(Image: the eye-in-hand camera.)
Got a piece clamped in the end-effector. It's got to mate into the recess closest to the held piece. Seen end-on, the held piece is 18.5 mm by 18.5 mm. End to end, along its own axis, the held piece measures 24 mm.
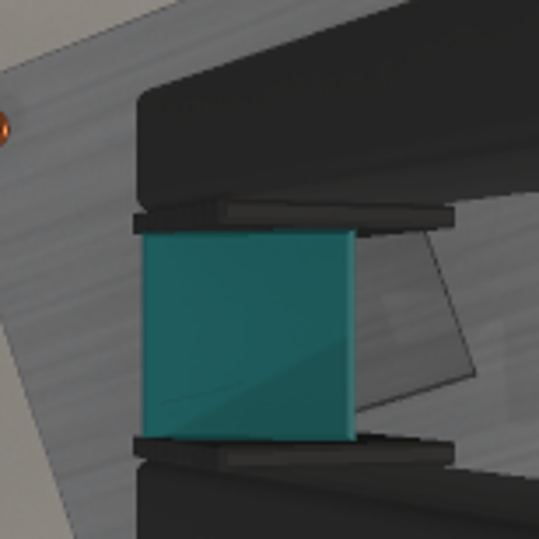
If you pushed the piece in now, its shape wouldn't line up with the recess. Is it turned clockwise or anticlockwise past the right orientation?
It's turned clockwise past it.

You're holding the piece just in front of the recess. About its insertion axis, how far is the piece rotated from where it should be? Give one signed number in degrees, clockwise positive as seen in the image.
+19°

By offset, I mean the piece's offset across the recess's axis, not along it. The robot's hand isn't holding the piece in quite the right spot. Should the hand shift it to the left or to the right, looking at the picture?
It should shift it to the right.

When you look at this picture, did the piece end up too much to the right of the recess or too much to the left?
left

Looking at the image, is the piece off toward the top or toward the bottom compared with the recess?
It's off toward the bottom of the image.

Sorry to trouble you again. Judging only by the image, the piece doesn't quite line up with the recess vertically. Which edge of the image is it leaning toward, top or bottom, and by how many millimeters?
Bottom, 2 mm

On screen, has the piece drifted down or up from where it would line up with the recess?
Down

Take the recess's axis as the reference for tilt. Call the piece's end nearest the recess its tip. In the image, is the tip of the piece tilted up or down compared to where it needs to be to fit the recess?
down

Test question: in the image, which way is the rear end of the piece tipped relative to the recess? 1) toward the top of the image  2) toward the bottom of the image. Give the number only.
1
